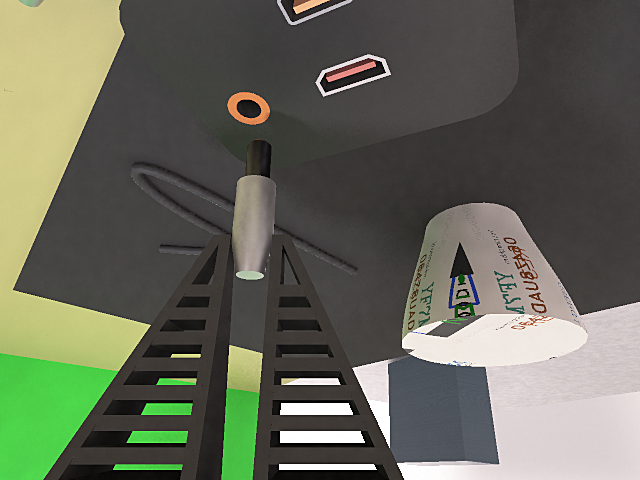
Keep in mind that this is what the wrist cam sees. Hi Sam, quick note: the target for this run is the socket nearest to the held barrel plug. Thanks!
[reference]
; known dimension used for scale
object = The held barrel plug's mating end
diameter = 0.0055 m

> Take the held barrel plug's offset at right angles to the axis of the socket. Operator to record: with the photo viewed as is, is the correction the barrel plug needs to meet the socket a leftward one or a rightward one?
Leftward

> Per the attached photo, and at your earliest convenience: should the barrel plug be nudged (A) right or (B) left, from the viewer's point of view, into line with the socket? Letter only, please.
B

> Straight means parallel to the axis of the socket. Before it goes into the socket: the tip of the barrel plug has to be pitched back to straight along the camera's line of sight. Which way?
Away from the lens

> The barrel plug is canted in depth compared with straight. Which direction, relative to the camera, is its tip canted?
Toward the camera

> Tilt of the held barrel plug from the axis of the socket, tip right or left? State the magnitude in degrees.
5° left

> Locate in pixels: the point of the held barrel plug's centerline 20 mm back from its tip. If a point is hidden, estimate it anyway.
(253, 222)

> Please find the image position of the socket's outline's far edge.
(247, 117)

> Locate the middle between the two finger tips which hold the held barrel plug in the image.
(253, 238)

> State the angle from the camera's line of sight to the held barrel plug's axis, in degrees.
54

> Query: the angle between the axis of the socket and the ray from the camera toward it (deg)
44

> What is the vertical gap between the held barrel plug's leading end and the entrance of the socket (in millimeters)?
10.1

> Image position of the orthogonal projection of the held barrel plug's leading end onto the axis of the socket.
(242, 139)

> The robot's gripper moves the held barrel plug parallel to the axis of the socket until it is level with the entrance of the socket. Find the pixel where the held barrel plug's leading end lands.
(265, 113)

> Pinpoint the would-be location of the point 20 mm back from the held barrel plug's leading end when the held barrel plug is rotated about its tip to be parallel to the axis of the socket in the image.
(246, 216)

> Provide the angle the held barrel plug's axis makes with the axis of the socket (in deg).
8
